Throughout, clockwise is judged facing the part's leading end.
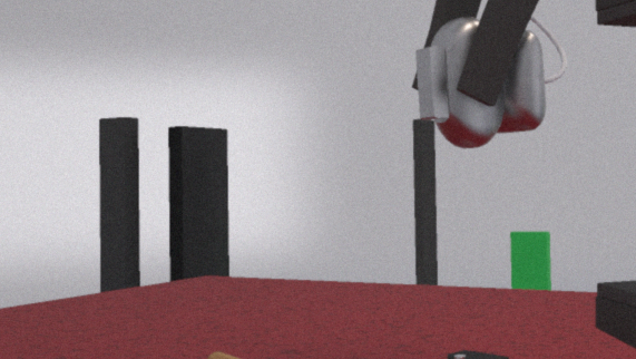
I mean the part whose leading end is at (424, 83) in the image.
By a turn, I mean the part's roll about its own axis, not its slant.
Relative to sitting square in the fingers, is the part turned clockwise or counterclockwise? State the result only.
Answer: Counterclockwise
